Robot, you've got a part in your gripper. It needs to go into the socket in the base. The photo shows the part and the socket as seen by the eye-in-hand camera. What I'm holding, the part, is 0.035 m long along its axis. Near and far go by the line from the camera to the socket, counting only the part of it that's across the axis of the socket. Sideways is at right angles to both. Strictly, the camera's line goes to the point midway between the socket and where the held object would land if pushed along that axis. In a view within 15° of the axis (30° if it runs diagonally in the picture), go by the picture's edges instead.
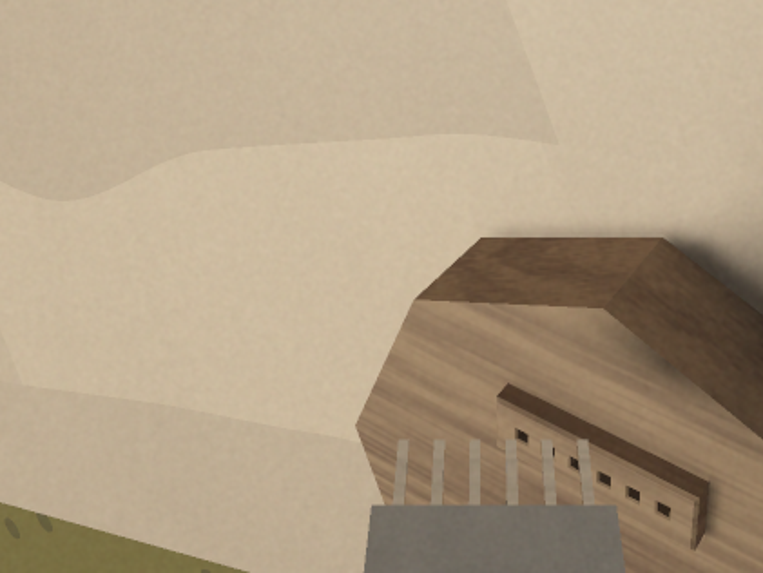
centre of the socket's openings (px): [589, 472]
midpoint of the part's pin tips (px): [493, 443]
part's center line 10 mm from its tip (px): [493, 532]
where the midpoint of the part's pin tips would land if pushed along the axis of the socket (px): [559, 364]

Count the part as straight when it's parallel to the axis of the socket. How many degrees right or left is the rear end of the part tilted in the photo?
30° right.

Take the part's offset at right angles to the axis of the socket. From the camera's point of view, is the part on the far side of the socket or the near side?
The near side

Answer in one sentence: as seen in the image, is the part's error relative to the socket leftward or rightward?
Its error is leftward.

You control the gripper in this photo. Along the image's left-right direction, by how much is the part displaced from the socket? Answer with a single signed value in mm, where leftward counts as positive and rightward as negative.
+9.2 mm
